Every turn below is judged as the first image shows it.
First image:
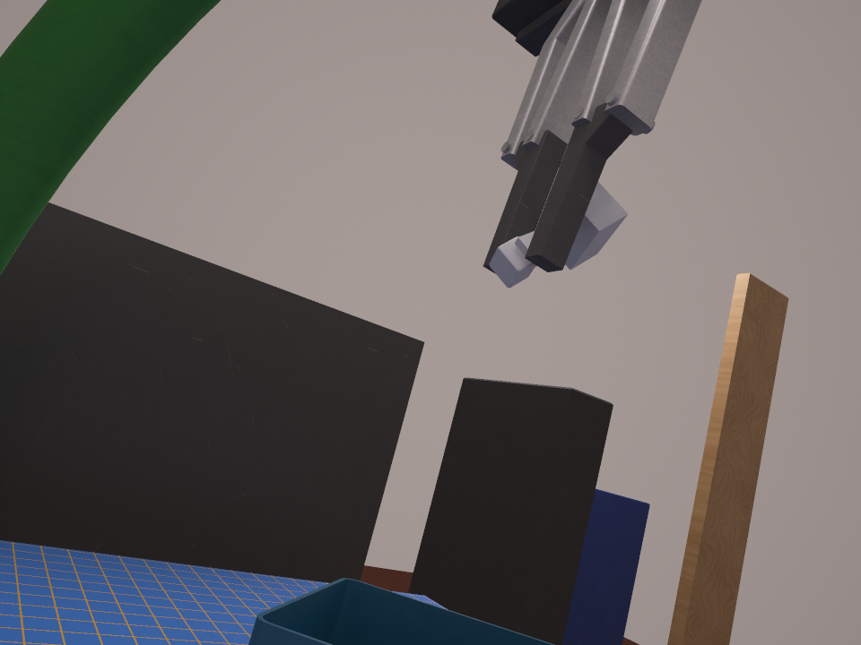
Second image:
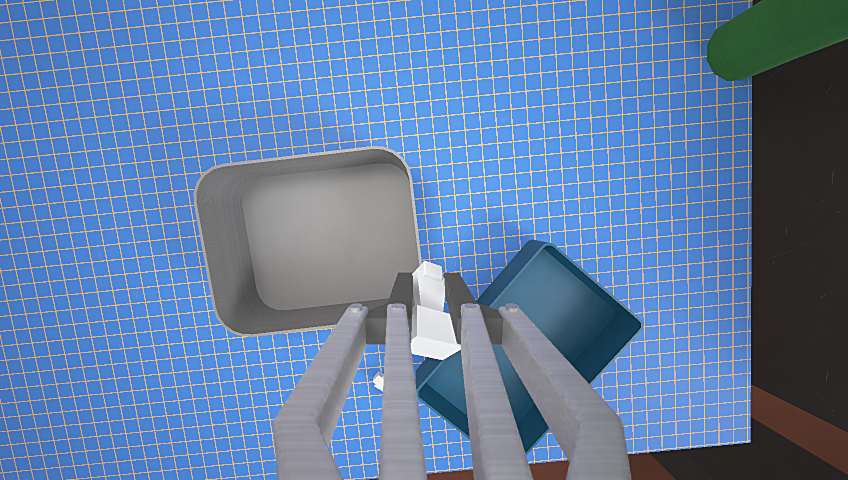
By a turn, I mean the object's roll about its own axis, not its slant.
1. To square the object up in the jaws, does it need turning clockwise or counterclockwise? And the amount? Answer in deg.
Clockwise, 29 degrees
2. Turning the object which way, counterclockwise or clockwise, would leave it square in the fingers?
Clockwise
